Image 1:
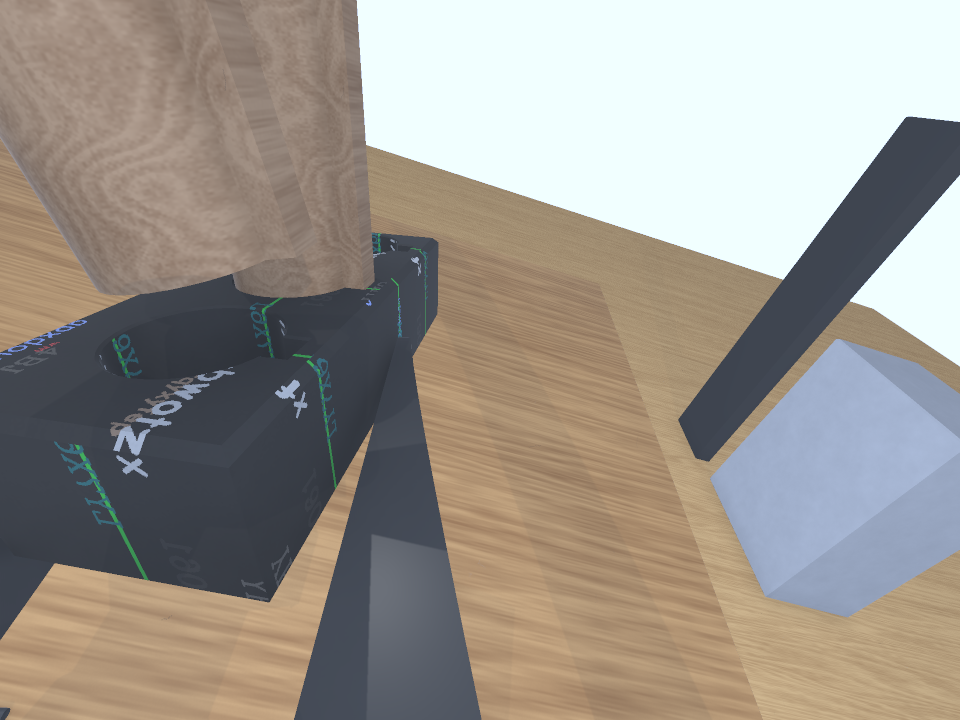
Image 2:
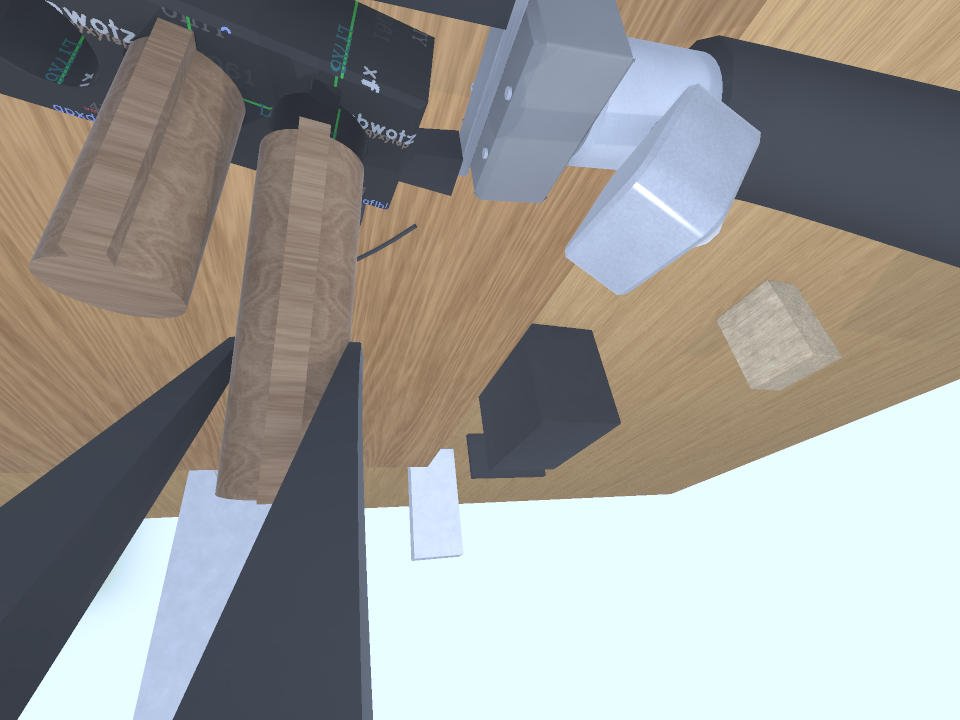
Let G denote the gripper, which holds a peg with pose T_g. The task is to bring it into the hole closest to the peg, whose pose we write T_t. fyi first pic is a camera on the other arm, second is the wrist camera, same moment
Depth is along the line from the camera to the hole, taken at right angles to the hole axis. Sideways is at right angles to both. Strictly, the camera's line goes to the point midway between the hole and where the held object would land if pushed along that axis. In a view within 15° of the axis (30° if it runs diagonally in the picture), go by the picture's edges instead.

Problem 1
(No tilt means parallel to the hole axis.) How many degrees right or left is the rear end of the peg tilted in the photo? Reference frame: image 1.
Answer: 10° left.

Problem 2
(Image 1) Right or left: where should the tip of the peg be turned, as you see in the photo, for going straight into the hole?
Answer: left

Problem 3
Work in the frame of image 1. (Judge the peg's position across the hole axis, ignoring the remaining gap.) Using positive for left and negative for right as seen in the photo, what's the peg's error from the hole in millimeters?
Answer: -4.2 mm

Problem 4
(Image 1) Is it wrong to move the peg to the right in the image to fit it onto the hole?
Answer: Yes

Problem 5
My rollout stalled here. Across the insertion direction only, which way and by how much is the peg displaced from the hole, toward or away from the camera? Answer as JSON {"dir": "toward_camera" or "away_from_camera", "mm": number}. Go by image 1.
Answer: {"dir": "toward_camera", "mm": 4.2}

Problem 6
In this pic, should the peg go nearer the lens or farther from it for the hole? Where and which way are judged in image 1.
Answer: Farther
